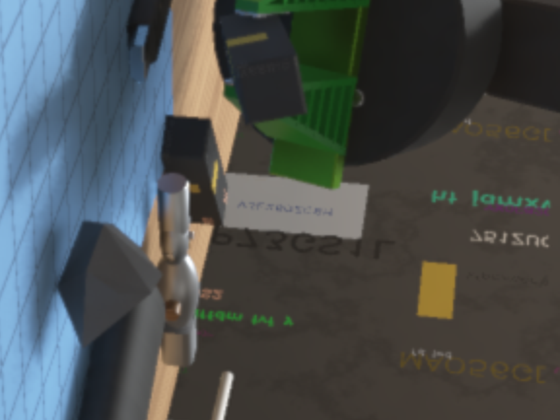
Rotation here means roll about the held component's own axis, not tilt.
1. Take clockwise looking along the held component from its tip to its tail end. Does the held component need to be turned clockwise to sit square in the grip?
yes
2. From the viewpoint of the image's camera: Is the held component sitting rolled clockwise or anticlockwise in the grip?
anticlockwise
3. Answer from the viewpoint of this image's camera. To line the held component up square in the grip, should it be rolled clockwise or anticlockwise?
clockwise
